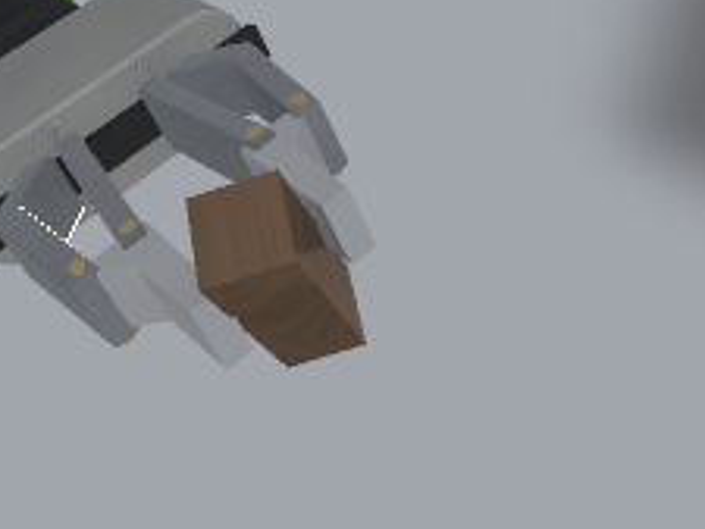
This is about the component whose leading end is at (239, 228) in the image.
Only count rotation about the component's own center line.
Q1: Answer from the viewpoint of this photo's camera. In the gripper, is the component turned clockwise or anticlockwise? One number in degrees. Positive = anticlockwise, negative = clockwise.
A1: -29

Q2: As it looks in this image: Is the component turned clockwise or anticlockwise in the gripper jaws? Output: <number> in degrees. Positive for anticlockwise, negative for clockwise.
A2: -29

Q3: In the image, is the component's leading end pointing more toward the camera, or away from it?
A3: Toward

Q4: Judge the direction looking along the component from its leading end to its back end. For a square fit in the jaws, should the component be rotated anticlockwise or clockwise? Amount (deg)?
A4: Anticlockwise, 29 degrees

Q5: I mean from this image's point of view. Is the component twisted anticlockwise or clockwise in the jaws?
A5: Clockwise
